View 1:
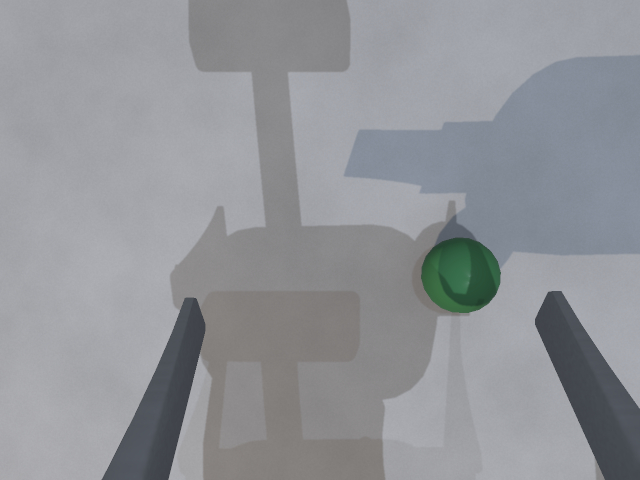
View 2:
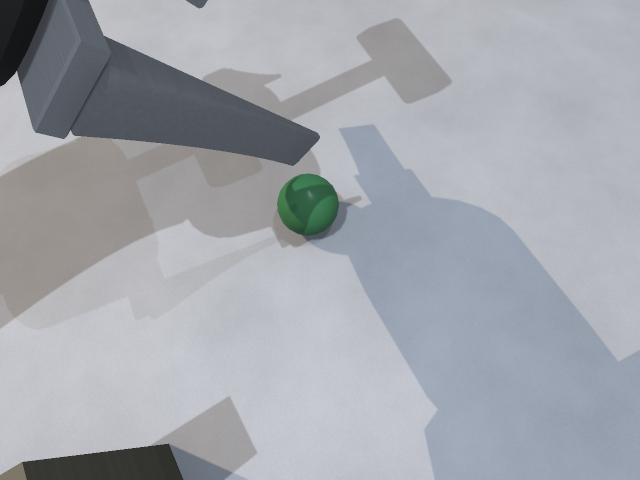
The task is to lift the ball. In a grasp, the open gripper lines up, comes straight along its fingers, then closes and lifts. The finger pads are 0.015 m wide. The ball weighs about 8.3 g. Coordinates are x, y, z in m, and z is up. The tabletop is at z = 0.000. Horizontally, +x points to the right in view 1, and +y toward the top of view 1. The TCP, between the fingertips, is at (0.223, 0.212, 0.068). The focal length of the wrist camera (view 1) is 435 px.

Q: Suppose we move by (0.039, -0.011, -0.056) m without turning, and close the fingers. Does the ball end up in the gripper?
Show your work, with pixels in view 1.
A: Open fingertips: (338, 310) and (572, 306)
Their height above the table: 0.012 m
Way in: clear.
The fingers overlap it by 0.007 m from their tips.
They meet a corner or a slope.
That's too steep for friction to hold.
Answer: No

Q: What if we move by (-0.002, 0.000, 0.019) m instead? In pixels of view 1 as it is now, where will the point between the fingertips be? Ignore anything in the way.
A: (367, 322)

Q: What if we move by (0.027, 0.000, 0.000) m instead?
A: (468, 309)

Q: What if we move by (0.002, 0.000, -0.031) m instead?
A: (366, 291)

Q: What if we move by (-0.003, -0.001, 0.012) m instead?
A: (360, 321)
